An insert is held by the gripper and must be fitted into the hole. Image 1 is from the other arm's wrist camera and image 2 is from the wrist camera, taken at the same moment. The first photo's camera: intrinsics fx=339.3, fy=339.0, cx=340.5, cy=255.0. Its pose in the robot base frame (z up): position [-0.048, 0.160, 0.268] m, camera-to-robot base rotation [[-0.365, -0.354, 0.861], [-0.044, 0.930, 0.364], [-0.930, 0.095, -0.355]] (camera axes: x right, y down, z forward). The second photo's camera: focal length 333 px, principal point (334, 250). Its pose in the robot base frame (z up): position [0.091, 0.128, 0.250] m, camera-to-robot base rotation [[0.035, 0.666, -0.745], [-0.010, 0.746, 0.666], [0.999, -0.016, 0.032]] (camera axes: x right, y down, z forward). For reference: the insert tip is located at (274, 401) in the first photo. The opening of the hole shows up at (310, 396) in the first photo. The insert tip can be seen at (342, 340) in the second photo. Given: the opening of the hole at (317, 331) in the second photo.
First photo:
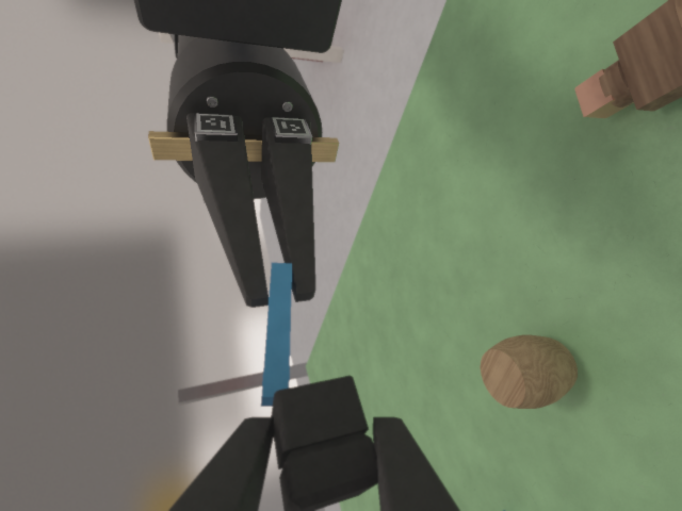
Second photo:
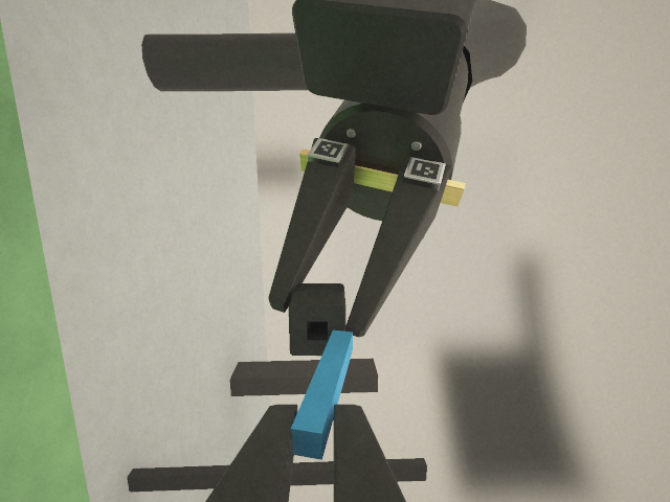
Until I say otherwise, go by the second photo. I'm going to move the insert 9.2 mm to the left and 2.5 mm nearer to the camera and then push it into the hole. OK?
Not yet. Tilt the insert's back end 12° to the right, pivoting on its tip. Then make that move, and push it straight in.
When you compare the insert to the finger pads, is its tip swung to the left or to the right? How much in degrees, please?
12° right
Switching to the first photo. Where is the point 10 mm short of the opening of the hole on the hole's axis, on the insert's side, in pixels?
(302, 361)
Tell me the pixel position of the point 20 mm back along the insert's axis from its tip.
(277, 335)
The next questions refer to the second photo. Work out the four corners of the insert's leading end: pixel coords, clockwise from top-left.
(332, 330), (352, 332), (352, 350), (332, 348)
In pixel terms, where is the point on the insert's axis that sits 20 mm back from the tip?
(331, 373)
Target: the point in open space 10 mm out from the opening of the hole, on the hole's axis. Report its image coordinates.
(315, 345)
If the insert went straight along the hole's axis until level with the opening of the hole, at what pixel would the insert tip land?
(342, 338)
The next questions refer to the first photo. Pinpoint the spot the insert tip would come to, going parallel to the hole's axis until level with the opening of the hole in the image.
(275, 407)
